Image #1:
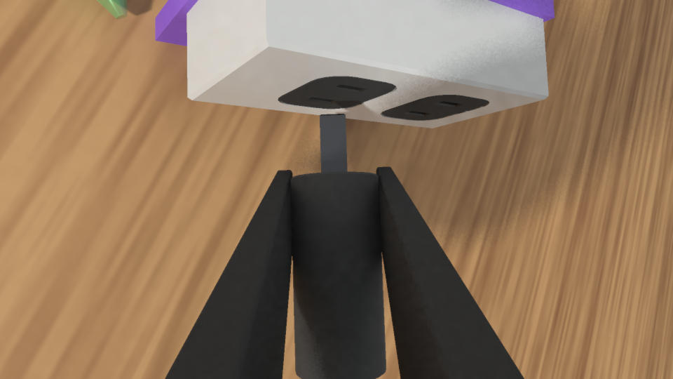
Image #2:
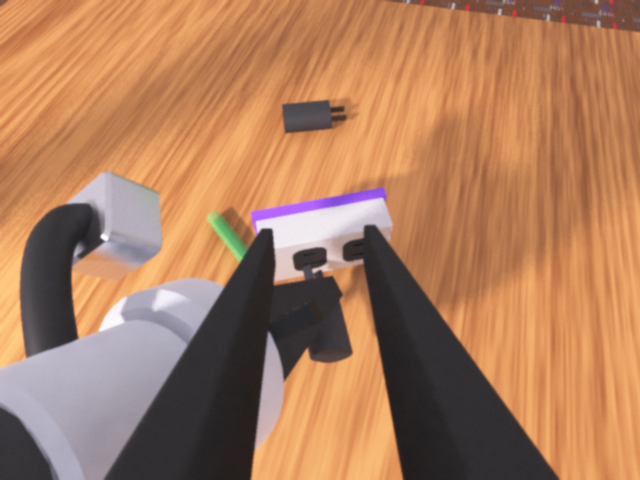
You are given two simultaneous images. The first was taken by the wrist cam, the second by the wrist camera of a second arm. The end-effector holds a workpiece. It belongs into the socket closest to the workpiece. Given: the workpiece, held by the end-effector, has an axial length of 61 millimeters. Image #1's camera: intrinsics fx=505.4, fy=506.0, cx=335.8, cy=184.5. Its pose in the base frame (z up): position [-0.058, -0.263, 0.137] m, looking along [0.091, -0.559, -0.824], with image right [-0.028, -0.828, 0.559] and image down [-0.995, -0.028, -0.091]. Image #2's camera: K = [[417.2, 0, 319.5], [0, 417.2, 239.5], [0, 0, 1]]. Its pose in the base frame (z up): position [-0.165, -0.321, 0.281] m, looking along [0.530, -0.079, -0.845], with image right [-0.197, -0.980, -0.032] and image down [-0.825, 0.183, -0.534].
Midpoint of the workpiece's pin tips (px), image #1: [332, 120]
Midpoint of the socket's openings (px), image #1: [335, 94]
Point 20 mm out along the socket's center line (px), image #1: [338, 173]
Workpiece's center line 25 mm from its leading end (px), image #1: [335, 217]
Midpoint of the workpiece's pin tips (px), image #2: [312, 268]
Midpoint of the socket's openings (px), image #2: [310, 259]
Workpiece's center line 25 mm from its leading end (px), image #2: [319, 301]
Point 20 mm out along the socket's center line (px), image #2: [316, 285]
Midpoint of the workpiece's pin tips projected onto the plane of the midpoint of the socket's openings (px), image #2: [310, 260]
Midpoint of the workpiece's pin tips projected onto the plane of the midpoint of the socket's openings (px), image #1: [331, 96]
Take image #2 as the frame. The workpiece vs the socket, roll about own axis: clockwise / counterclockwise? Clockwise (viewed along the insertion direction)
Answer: Counterclockwise
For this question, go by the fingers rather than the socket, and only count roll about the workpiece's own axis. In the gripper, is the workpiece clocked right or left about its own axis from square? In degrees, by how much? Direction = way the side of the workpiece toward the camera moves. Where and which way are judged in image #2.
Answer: 0°
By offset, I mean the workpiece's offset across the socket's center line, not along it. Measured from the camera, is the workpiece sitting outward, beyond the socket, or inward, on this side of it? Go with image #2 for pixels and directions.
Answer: Outward
